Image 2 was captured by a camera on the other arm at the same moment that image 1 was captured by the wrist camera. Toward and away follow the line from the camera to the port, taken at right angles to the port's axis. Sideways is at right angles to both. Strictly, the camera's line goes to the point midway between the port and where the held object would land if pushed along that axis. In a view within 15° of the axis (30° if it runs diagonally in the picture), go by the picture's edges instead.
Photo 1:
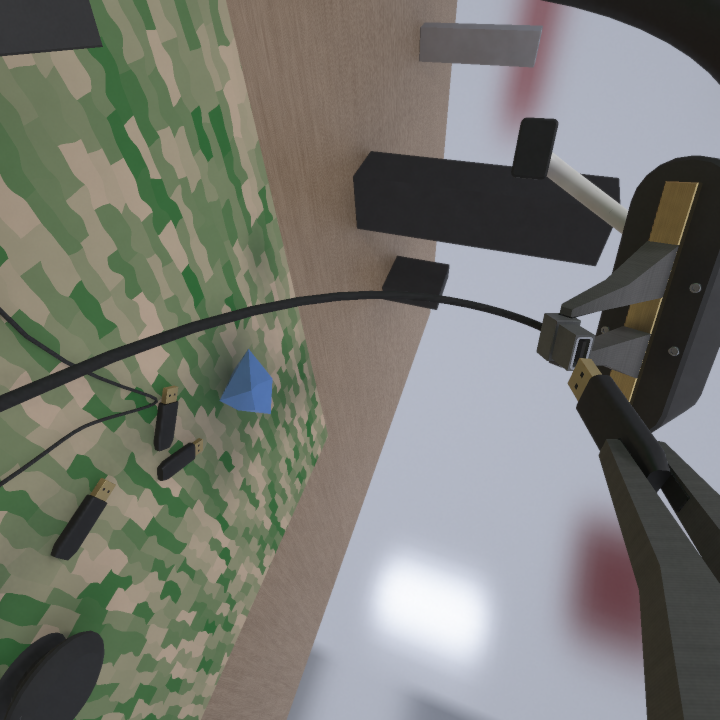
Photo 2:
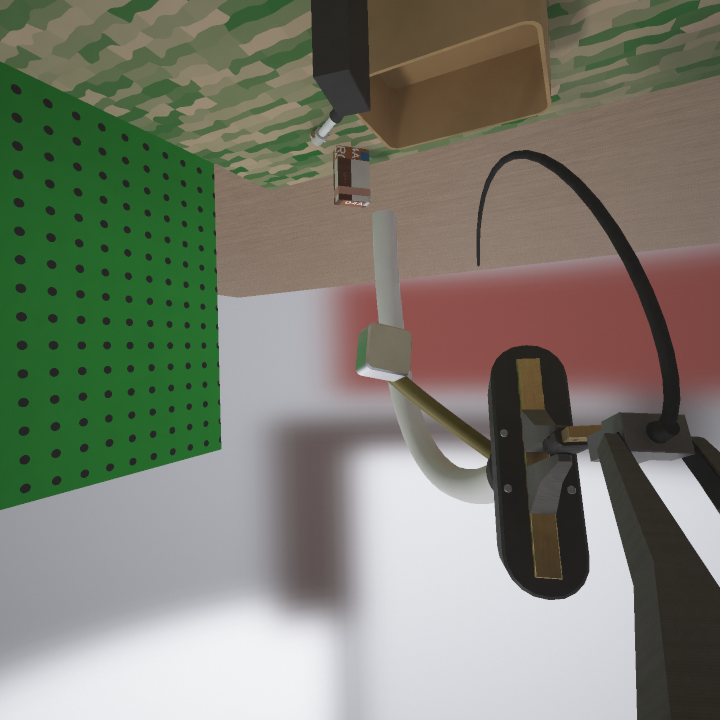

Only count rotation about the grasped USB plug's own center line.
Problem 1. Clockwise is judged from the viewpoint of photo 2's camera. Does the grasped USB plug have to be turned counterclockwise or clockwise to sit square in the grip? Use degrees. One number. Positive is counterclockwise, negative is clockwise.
-2.9
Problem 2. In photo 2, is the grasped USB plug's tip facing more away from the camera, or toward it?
toward
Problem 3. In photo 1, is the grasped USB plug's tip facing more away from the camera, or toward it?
away
